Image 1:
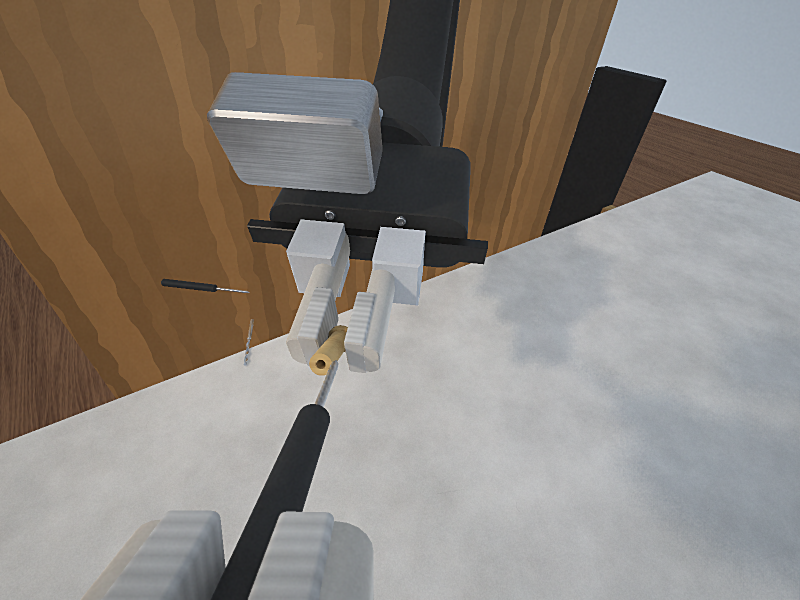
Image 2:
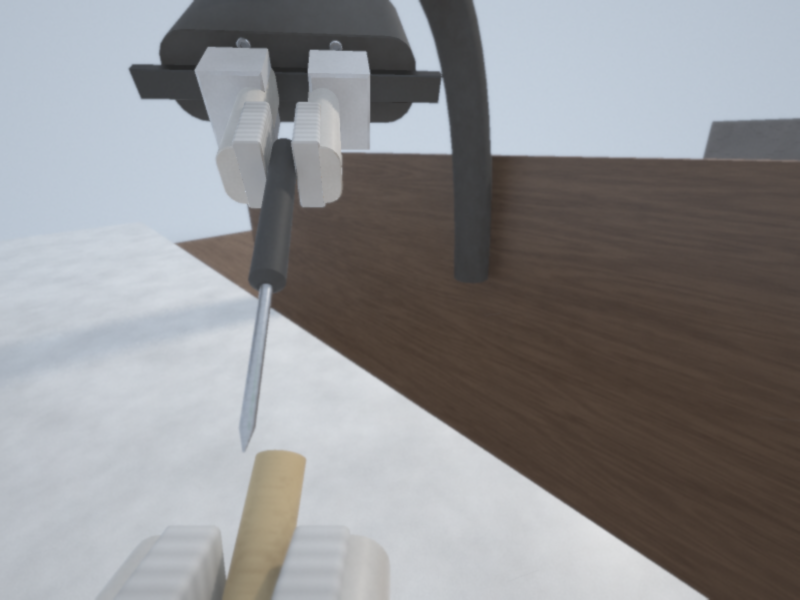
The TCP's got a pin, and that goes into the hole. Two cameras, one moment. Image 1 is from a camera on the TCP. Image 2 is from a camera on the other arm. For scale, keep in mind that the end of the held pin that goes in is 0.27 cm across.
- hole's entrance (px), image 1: [320, 364]
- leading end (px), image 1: [336, 360]
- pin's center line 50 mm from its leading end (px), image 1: [302, 447]
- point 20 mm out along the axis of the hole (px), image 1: [300, 390]
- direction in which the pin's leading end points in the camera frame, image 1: [-0.01, -0.24, 0.97]
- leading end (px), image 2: [243, 452]
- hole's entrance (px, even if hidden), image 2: [281, 458]
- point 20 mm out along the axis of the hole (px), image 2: [300, 355]
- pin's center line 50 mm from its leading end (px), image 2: [272, 245]
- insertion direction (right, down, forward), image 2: [0.00, 0.76, -0.65]
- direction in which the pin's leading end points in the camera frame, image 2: [0.12, 0.76, -0.64]
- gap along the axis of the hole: 0 mm
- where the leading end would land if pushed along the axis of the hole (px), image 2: [243, 453]
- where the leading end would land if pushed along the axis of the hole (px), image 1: [336, 360]
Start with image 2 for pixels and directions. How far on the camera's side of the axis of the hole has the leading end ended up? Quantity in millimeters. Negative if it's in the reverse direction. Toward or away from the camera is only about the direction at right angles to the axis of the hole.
0
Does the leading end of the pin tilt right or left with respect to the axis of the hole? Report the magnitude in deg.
right, 6°
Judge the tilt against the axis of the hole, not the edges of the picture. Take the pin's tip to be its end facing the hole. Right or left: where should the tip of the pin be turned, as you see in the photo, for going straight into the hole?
left
